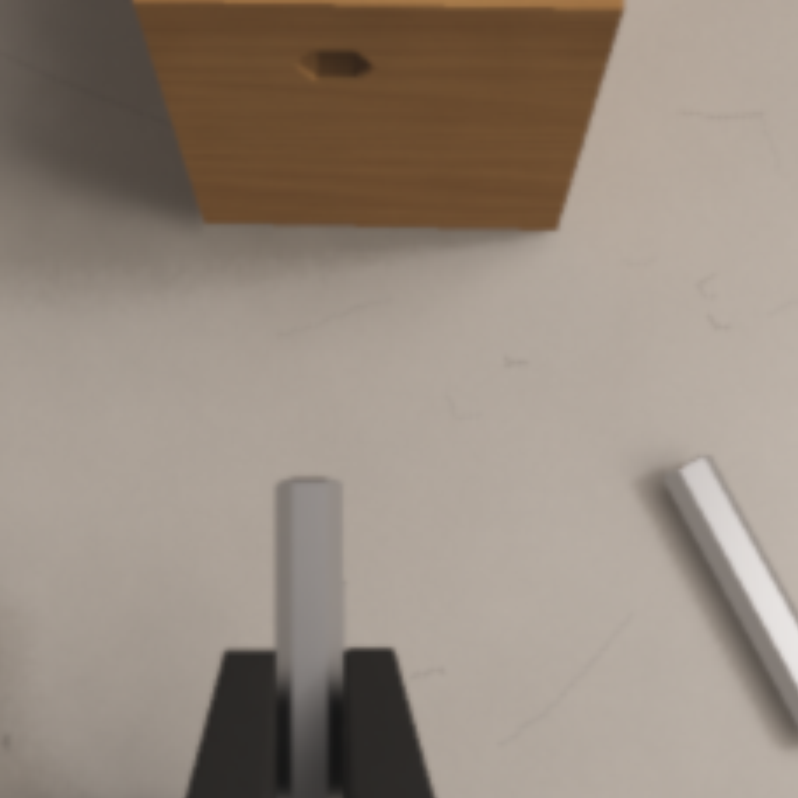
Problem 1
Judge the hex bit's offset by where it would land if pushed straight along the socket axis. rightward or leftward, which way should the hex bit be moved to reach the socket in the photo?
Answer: rightward
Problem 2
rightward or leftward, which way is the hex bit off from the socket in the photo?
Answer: leftward
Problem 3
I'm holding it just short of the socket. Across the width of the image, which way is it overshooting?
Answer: To the left.
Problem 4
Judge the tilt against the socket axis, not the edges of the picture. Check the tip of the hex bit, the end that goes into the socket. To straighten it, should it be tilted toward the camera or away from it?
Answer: Away from it
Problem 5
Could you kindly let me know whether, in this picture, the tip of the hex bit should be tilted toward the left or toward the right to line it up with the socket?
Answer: The tip should be tilted toward the right.
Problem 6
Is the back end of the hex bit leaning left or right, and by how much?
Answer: Right, 2°
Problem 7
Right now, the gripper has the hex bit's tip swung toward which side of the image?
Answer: Left
